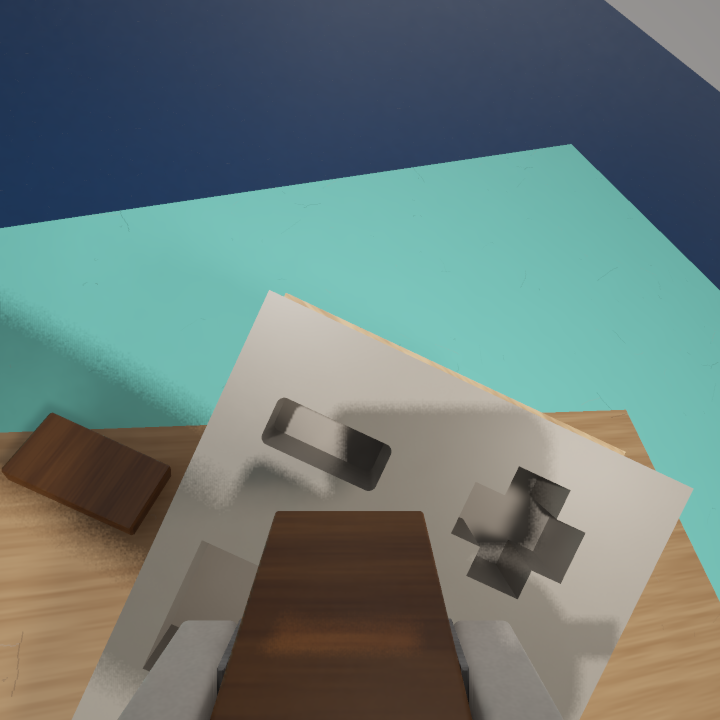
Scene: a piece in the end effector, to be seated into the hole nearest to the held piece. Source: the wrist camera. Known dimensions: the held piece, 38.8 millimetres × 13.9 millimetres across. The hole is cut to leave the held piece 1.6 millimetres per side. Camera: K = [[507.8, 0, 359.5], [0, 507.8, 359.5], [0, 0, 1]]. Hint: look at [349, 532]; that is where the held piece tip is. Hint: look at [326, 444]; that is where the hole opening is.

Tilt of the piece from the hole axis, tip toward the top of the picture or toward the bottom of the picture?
Up
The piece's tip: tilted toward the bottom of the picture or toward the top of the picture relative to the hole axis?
Up
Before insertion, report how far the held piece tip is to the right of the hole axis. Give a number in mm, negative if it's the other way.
+8
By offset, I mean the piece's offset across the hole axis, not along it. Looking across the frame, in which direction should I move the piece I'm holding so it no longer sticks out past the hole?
To the left.
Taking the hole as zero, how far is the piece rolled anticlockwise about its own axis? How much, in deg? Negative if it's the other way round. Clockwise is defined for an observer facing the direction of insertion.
+25
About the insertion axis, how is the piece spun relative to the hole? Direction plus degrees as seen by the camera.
CCW 25°
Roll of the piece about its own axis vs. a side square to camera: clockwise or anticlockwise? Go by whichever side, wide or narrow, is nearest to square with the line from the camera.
Anticlockwise
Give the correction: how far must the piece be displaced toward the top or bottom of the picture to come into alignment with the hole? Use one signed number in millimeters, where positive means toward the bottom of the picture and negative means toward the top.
-16 mm
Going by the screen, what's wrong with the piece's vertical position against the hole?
It's low
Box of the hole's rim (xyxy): [258, 394, 394, 493]
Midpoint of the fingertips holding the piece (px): [345, 649]
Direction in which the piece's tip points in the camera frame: [0.00, -0.22, 0.98]
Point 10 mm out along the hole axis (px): [324, 451]
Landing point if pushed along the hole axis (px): [350, 492]
